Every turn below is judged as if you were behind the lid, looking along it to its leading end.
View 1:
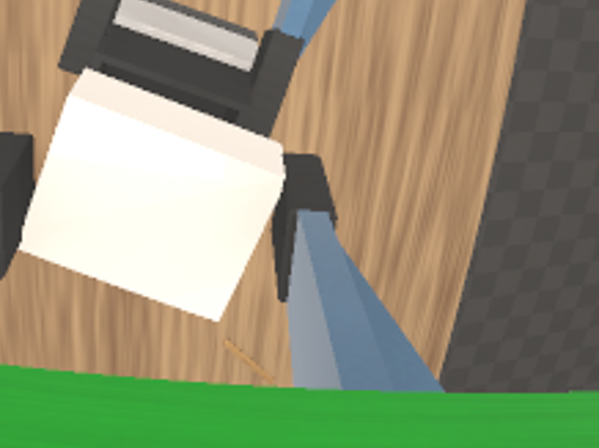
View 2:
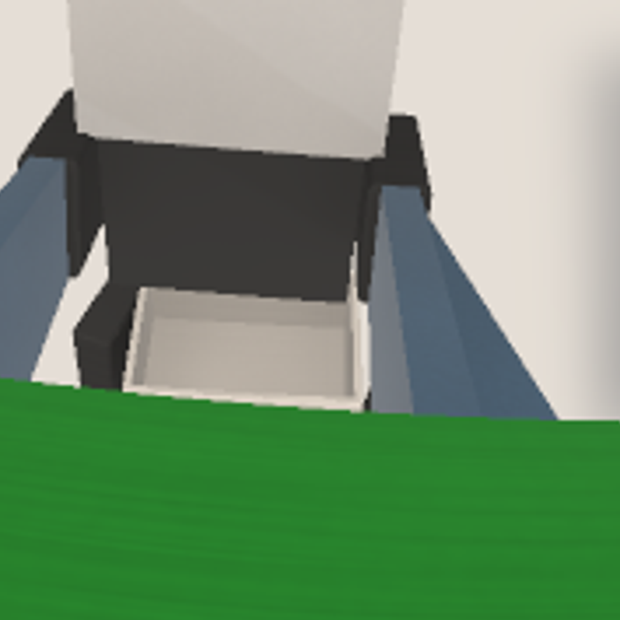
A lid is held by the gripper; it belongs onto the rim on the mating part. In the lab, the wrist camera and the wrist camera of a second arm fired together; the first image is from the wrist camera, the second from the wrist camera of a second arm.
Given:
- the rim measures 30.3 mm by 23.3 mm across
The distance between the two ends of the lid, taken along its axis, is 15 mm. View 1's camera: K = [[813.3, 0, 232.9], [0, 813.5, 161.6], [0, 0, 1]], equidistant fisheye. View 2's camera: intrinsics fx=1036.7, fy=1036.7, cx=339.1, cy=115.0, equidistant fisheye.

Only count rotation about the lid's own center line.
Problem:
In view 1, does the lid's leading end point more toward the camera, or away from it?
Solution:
away
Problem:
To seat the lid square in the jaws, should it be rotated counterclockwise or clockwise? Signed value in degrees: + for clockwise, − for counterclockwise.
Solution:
-18
